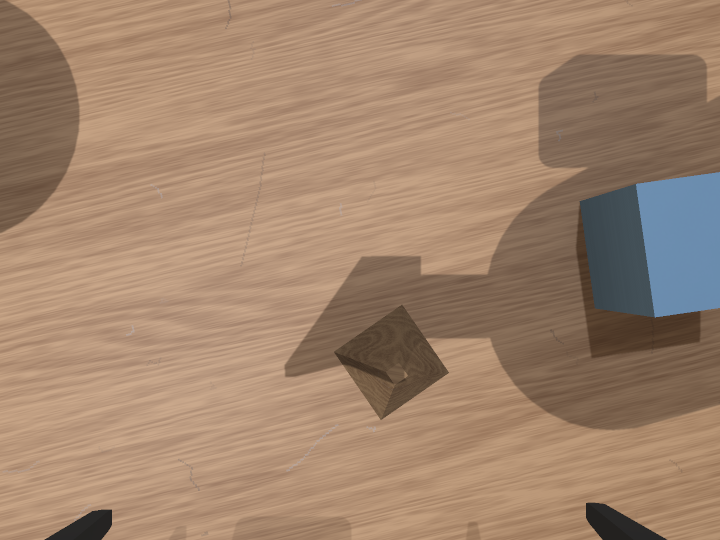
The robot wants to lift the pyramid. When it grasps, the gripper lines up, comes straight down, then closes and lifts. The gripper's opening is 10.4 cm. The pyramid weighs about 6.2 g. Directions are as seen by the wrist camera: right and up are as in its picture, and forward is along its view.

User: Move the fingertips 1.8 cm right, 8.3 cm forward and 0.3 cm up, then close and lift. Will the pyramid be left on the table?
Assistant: Yes.

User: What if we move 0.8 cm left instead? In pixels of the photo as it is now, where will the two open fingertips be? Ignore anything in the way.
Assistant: (74, 517) and (548, 510)

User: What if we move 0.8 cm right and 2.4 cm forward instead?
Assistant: (182, 476) and (577, 471)
